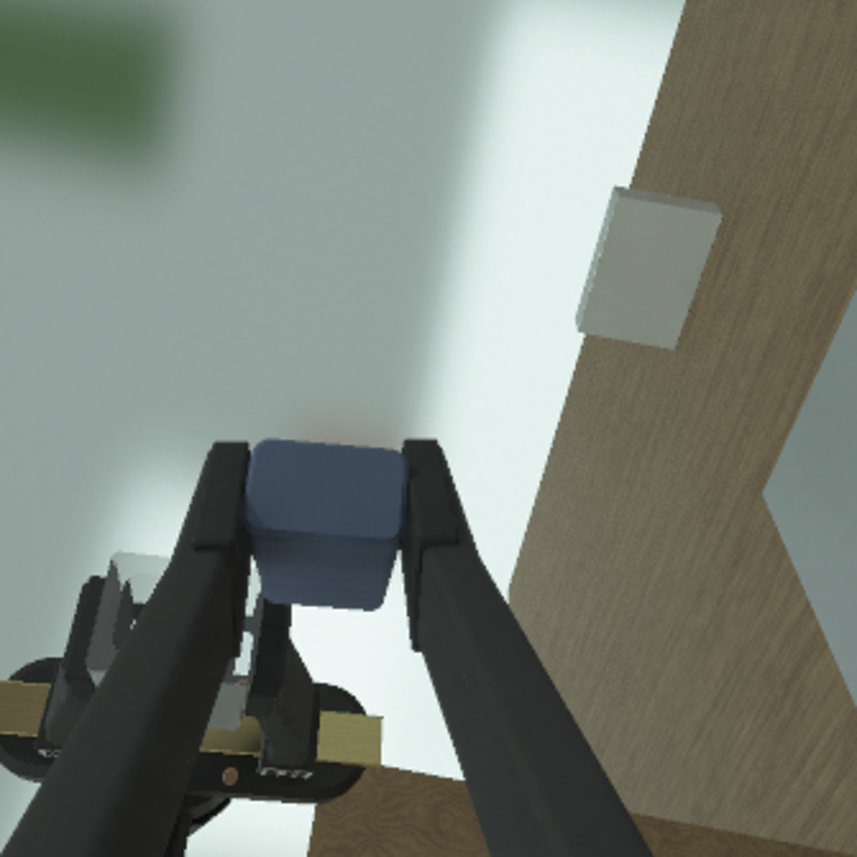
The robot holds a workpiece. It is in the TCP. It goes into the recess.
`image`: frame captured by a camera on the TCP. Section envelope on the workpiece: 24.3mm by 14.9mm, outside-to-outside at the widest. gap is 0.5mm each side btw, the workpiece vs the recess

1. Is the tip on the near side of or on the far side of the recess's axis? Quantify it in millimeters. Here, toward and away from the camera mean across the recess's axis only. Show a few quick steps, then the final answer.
Tip at (326, 569), recess at (180, 616)
Gap along the axis ≈ 12.7 mm
Pushed straight in, it lands at (319, 587)
Its miss has a component of 49.6 px to the far side
Scale that way ≈ 4.93 px/mm
Offset = 49.6 / 4.93 = 10.1 mm
Answer: 10.1 mm to the far side
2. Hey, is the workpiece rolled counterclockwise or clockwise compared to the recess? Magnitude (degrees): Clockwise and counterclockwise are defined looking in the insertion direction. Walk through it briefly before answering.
Across its tip, its midline runs from (271, 565) to (382, 574)
Matched to the recess, that would run from (271, 565) to (382, 574)
So it's rolled about 0°
Answer: 0 deg
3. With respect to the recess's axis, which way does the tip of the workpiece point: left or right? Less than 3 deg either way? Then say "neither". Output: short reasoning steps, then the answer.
Tip at (326, 569)
50 mm back along its center line: (326, 494)
If it were straight, that would be at (365, 471)
The difference has a component of 35.4 px left
At about 6.43 px/mm, that's 35.4 / 6.43 = 5.5 mm
Its tail end leans asin(5.5 / 50) = 6° that way, so its tip points right
Answer: Right
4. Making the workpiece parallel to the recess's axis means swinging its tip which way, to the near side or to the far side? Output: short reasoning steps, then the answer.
If it were straight, the workpiece would be seen about 18° from end-on
It's seen about 13° from end-on
Its tail end leans 18 - 13 = 5° to the near side, so its tip points to the far side
Answer: Near side
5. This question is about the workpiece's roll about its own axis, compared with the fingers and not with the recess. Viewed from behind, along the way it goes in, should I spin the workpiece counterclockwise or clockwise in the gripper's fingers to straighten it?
counterclockwise
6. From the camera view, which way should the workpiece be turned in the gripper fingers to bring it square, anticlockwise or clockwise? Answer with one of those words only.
anticlockwise
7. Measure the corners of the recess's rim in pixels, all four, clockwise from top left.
(127, 571), (247, 584), (235, 663), (108, 651)
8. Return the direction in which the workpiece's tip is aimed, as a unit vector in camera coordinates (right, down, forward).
[-0.06, 0.52, 0.85]
